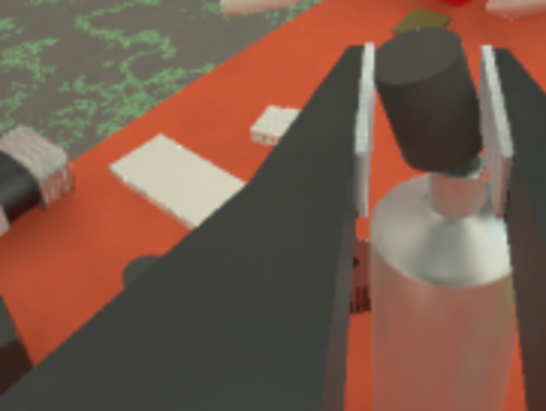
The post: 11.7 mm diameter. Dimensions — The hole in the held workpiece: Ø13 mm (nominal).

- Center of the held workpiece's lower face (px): (444, 142)
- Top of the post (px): (458, 160)
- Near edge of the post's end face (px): (457, 178)
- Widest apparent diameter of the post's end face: 57 px
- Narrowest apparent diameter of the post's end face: 35 px
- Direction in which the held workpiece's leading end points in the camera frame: [0.28, 0.77, 0.57]
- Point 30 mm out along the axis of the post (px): (467, 29)
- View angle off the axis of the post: 52°
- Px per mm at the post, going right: 4.9
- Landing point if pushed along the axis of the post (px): (443, 165)
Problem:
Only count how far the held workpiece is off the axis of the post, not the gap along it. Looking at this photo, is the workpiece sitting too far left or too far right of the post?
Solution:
It's sitting too far left.
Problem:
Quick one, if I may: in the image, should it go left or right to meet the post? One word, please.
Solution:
right
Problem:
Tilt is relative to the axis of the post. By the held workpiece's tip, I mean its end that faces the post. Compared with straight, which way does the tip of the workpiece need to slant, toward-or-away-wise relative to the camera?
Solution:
Toward the camera
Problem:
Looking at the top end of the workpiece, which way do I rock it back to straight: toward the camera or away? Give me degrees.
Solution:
Away from the camera, 4°
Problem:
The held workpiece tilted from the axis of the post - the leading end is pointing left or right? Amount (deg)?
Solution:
Right, 17°
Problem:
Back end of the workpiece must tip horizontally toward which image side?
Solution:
Right
